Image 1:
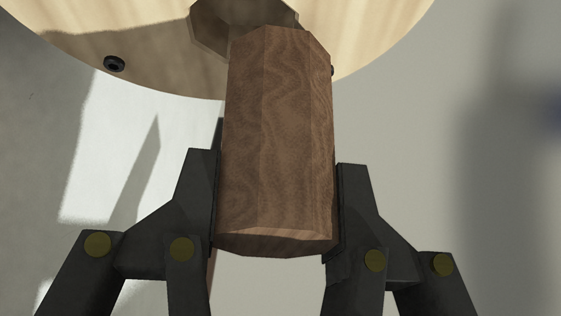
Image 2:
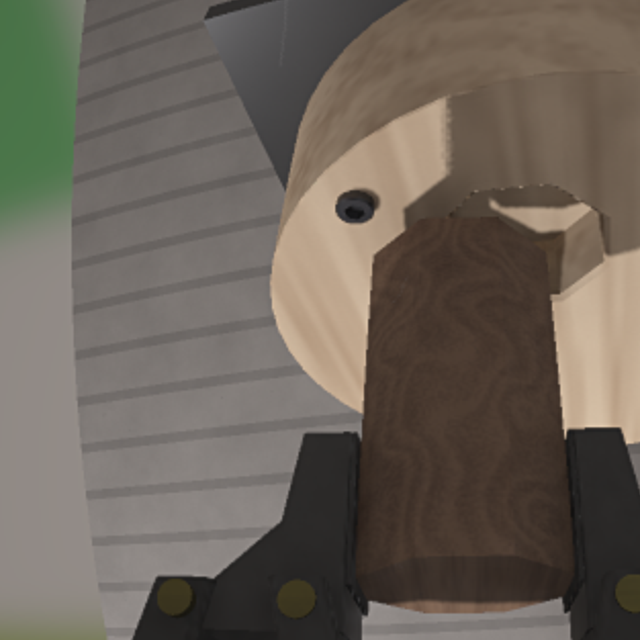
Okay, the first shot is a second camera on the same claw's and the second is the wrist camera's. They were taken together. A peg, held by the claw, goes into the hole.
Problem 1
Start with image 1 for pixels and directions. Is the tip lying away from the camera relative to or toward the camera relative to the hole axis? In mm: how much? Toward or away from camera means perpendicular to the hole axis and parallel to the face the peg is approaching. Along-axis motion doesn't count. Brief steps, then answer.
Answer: Image 1: tip at (278, 61), hole at (242, 29)
Image 2: tip at (460, 275), hole at (521, 251)
Let g be the gap along the axis, d the offset away from image 1's camera, and s the offset to the right in image 1
s ≈ 10.2 mm
In image 1 it looks 7.6 mm out along the axis: 0.73 g + 0.68 d - 0.04 s = 7.6
In image 2 it looks 3.2 mm out along the axis: 0.75 g - 0.67 d = 3.2
Solving: g = 7.5 mm, d = 3.7 mm
Final answer: Away, 3.7 mm

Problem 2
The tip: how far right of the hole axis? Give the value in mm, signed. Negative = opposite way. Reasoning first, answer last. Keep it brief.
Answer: Tip at (278, 61), hole at (242, 29)
Gap along the axis ≈ 7.5 mm
Pushed straight in, it lands at (278, 40)
Its miss has a component of 36.3 px right
Scale that way ≈ 3.56 px/mm
Offset = 36.3 / 3.56 = 10.2 mm
Final answer: 10.2
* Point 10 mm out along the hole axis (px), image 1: (240, 57)
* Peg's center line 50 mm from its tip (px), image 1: (273, 239)
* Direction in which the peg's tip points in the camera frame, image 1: [0.02, -0.90, 0.44]
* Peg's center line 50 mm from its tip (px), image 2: (465, 579)
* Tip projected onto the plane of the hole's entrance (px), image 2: (459, 241)

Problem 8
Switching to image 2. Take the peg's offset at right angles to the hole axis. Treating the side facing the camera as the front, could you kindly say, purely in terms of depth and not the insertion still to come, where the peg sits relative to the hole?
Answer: In front of it
